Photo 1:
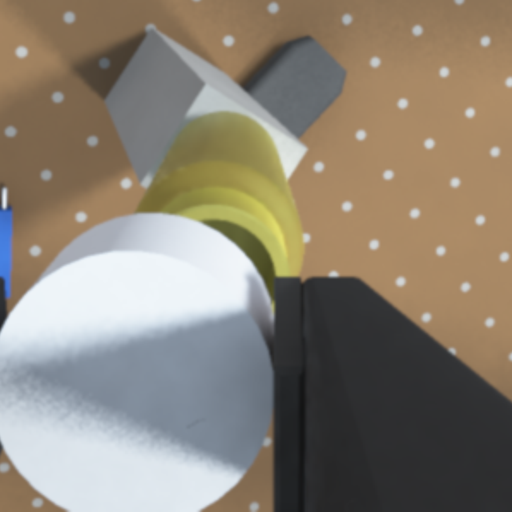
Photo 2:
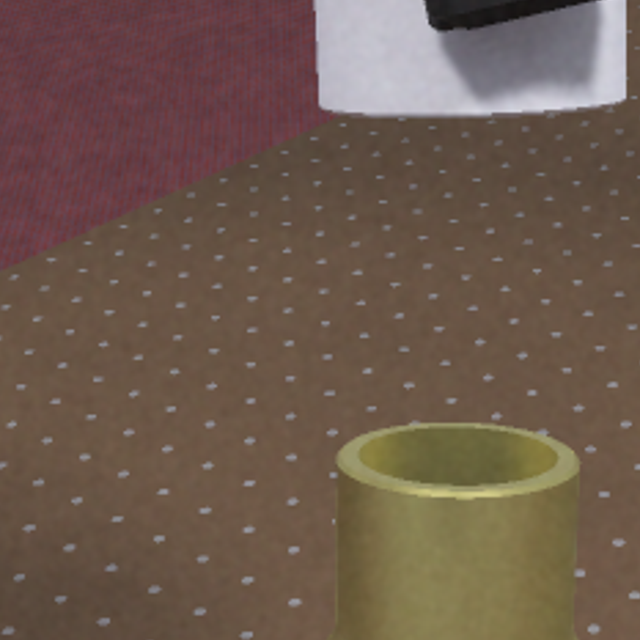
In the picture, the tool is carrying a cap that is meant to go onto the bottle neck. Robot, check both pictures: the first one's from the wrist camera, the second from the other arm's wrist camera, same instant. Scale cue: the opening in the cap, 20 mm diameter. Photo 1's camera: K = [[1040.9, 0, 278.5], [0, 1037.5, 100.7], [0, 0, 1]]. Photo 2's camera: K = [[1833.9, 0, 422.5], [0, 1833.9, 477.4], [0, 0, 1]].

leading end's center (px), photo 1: [153, 331]
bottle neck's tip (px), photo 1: [212, 282]
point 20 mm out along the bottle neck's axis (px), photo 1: [207, 331]
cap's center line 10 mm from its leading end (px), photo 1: [138, 370]
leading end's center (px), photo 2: [472, 104]
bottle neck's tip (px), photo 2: [458, 454]
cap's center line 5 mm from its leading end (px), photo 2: [471, 35]
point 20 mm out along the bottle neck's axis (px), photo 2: [463, 192]
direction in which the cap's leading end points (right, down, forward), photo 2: [0.03, 0.96, 0.28]
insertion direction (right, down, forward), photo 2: [-0.01, 0.95, 0.30]
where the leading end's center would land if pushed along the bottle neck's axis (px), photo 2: [465, 435]
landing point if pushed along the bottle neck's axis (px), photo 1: [170, 268]
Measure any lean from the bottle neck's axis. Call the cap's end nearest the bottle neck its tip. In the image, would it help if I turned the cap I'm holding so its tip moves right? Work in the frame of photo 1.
No
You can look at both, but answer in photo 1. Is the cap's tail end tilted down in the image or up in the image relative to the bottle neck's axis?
down
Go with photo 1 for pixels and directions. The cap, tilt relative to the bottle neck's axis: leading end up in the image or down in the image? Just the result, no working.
up
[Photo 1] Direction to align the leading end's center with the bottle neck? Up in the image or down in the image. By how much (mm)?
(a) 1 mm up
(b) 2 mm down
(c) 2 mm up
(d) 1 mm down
b
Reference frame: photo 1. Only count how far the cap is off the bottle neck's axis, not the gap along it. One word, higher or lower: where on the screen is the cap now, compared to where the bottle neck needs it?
higher
